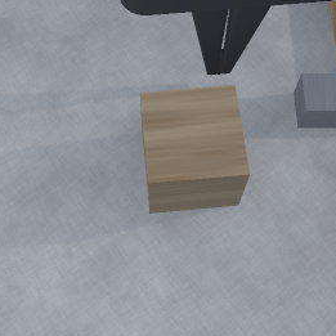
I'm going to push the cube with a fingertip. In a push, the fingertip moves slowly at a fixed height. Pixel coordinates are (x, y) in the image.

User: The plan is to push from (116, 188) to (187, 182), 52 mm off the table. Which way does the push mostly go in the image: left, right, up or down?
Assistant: right

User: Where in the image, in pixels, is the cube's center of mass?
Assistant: (191, 150)

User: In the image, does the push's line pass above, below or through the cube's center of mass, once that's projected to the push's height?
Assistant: Below it

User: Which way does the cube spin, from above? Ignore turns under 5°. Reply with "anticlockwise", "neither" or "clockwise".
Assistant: anticlockwise
